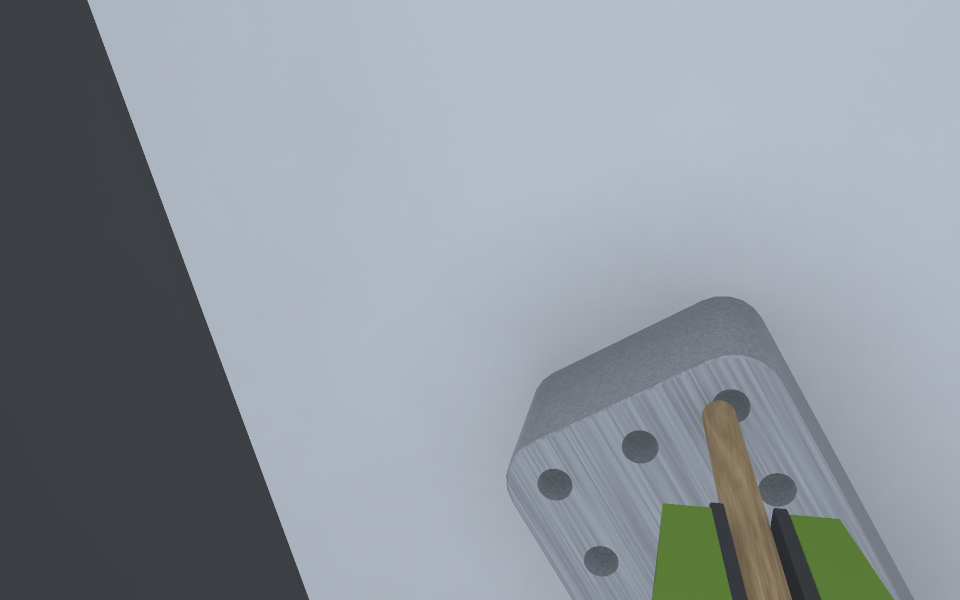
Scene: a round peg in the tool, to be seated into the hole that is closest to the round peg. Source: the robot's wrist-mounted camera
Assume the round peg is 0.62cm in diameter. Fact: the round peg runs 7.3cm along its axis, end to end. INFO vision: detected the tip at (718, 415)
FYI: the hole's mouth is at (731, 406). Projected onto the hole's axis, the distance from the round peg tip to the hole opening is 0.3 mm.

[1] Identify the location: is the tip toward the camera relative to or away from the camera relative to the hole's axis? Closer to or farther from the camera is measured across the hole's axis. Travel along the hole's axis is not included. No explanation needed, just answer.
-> Away
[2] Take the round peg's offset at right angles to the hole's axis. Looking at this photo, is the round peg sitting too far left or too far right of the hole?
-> It's sitting too far left.
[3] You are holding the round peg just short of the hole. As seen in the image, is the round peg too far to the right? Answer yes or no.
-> No
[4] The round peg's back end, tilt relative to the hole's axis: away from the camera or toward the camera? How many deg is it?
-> 1 degree toward
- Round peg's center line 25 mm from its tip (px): (733, 474)
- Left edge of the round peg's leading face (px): (704, 417)
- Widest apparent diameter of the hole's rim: 39 px
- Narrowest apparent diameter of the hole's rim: 35 px
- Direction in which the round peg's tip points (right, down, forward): [0.15, -0.25, 0.96]
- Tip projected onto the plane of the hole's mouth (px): (718, 414)
